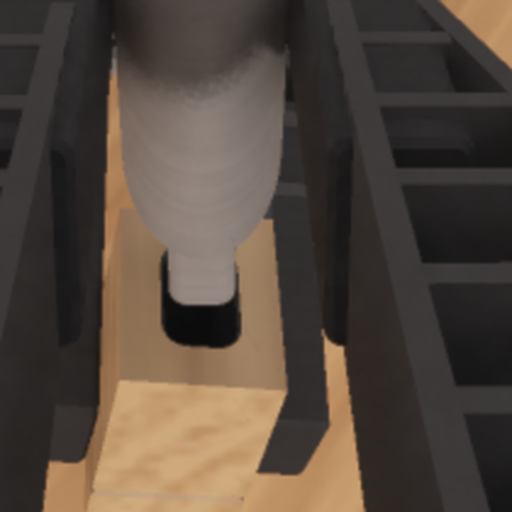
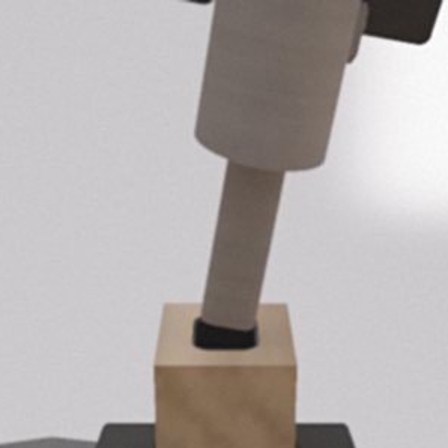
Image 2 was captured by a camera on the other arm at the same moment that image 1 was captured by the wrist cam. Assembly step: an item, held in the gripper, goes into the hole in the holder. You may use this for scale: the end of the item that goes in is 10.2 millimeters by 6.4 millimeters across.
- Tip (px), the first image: [202, 262]
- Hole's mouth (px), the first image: [200, 295]
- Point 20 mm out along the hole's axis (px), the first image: [237, 170]
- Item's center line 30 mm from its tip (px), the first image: [200, 60]
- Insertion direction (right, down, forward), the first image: [-0.16, 0.75, 0.64]
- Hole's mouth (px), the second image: [225, 331]
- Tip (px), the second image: [228, 312]
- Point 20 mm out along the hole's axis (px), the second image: [225, 166]
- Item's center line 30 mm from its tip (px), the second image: [278, 47]
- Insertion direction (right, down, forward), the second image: [0.00, 0.90, 0.45]
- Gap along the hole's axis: 3.2 mm
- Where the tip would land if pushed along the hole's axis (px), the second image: [228, 337]
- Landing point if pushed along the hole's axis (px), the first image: [196, 280]
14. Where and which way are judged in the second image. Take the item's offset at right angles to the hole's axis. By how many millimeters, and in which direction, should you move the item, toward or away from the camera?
1.7 mm away from the camera
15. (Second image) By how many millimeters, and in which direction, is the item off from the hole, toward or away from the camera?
1.7 mm toward the camera
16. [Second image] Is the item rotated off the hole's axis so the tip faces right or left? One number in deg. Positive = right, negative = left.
-10
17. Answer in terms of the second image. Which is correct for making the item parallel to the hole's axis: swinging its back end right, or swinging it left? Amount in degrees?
Left, 10 degrees
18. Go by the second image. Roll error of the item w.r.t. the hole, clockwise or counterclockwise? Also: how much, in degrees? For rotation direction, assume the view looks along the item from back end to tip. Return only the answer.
Clockwise, 2 degrees
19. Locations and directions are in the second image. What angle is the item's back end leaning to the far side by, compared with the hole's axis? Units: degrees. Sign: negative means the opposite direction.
0
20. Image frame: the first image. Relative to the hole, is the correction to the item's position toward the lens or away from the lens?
Toward the lens
